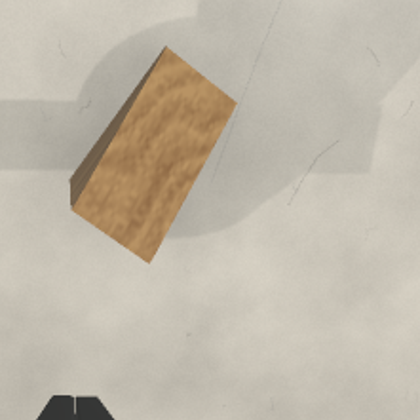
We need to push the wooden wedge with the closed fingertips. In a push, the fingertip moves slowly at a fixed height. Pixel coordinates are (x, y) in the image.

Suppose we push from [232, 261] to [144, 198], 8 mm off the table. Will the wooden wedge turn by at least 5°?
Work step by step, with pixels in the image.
In the image, it goes mostly left.
The center of mass is at [140, 168]. Projected to the push's height, it's at [139, 164].
The push's line passes below the center of mass.
Pushing left, below the center of mass, turns it clockwise.
Answer: Yes.
